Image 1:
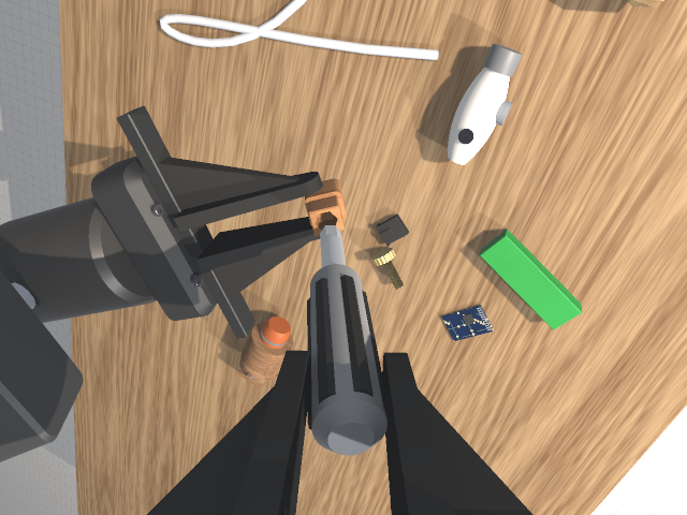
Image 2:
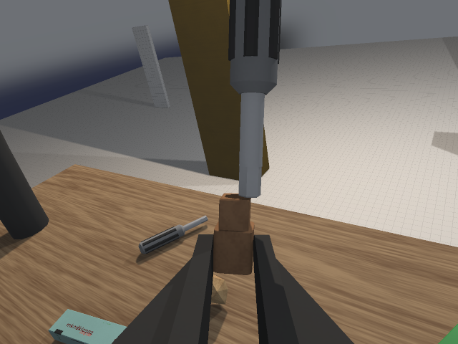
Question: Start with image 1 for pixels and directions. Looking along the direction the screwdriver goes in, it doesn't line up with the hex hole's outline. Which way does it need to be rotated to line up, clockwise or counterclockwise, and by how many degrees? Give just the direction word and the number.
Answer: counterclockwise 13.7

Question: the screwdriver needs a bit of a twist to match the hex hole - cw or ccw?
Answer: ccw

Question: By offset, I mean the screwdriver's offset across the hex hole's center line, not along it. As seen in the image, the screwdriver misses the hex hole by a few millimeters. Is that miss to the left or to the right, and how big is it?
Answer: To the right, 1.2 mm

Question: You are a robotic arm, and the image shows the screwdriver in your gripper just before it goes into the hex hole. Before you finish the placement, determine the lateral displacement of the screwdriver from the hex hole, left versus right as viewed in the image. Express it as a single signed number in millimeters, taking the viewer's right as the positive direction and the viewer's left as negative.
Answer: +1.2 mm

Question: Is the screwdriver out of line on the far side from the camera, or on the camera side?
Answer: On the far side from the camera, 4.4 mm.

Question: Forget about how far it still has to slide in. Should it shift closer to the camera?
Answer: Yes
